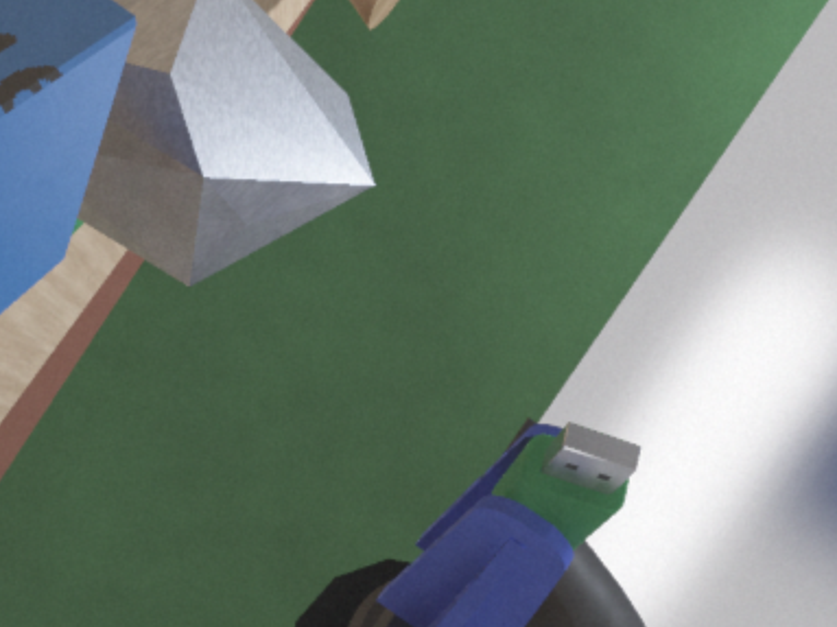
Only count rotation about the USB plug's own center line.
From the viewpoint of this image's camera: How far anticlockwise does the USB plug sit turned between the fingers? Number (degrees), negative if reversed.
18

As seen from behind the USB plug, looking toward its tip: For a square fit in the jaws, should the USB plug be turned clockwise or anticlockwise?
Anticlockwise

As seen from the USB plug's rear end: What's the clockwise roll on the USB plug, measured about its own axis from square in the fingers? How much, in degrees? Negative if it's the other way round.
18
